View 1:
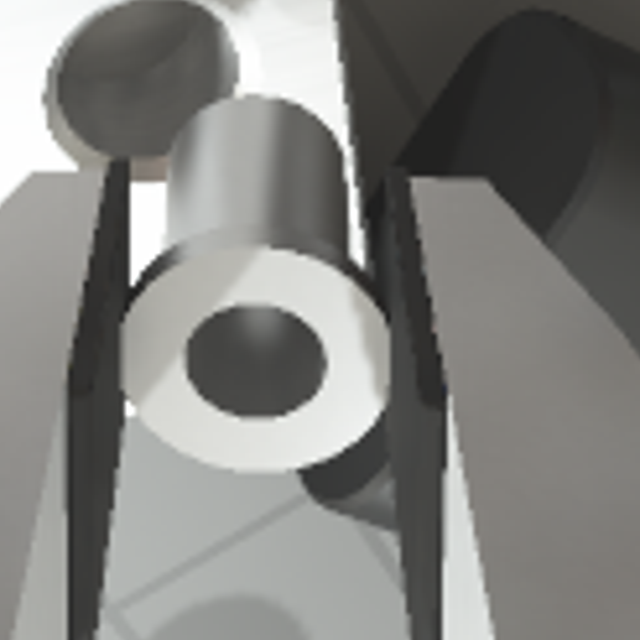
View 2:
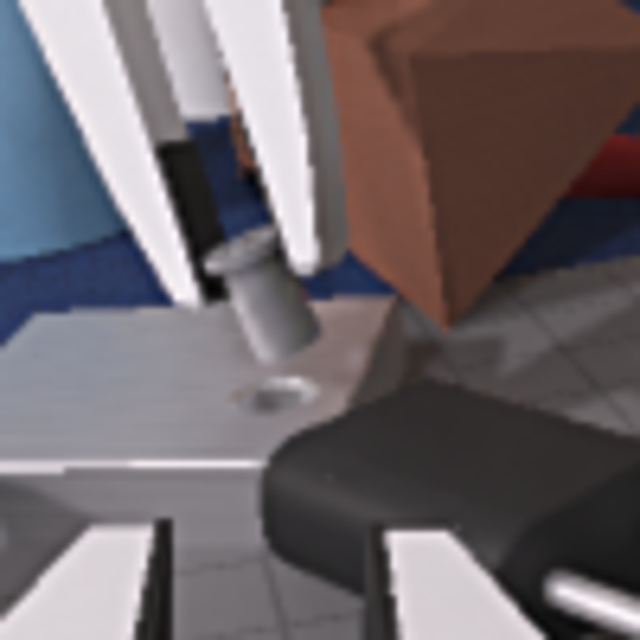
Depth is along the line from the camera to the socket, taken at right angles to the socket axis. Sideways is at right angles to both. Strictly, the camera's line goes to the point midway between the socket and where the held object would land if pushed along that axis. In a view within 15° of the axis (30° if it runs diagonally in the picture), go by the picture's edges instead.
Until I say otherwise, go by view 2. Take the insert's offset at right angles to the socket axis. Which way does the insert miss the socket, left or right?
right
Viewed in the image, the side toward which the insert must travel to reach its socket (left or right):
Left
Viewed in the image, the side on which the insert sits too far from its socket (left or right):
Right
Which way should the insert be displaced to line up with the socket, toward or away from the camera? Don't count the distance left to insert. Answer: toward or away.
away
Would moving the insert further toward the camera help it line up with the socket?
No
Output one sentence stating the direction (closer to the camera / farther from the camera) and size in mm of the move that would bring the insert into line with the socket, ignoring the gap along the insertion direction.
Move it 3.0 mm farther from the camera.
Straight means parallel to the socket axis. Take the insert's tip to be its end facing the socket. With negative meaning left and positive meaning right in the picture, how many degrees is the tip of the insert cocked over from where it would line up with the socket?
14.8°
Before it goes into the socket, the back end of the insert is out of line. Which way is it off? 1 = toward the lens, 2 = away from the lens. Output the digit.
2
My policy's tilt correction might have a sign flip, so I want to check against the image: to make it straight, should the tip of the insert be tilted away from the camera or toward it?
The tip should be tilted away from the camera.
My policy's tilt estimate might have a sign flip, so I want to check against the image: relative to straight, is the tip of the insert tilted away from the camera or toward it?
The tip is tilted toward the camera.
